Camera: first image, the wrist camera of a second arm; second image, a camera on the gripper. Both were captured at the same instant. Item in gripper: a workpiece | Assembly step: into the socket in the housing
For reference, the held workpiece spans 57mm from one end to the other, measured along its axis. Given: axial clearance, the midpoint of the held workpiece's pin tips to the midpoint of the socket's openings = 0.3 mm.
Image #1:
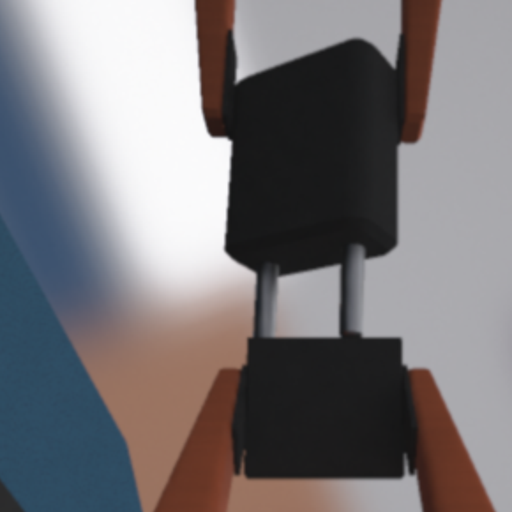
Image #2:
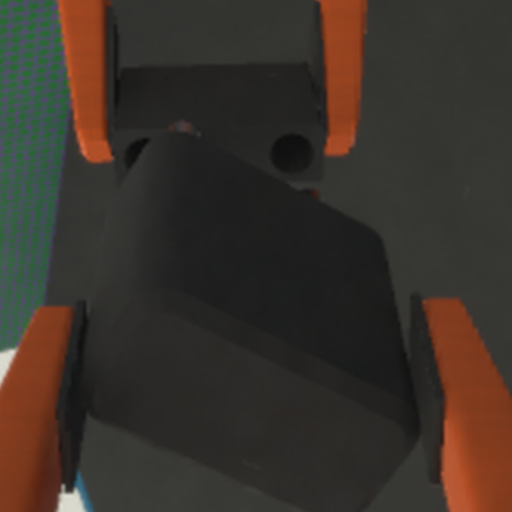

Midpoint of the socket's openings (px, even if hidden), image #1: [324, 343]
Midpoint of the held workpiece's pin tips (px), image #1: [305, 344]
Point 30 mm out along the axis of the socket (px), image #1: [324, 191]
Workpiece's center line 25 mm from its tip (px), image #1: [310, 218]
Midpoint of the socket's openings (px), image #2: [219, 156]
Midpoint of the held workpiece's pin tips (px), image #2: [246, 168]
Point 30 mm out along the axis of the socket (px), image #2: [224, 262]
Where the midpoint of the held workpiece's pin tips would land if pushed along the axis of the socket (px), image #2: [245, 167]
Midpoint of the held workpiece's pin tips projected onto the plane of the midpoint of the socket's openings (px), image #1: [305, 345]
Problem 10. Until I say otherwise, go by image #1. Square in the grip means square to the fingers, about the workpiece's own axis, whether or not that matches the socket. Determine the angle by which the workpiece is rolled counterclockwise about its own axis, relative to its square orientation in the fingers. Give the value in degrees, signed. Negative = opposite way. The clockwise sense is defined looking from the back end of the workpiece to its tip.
-31
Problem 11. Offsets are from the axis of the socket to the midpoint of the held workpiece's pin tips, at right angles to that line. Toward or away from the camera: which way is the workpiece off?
Away from the camera
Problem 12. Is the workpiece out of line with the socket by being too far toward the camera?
No
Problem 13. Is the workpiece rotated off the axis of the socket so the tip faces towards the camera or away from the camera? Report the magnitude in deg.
1° towards
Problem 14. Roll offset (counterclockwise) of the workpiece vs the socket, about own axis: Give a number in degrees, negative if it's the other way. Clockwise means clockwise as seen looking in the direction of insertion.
-31
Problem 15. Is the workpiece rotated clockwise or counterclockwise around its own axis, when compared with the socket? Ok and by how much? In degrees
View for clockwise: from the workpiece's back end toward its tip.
31° clockwise
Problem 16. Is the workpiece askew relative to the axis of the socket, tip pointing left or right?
Left
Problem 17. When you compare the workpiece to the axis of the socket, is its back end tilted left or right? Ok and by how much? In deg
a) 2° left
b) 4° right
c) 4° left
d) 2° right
d
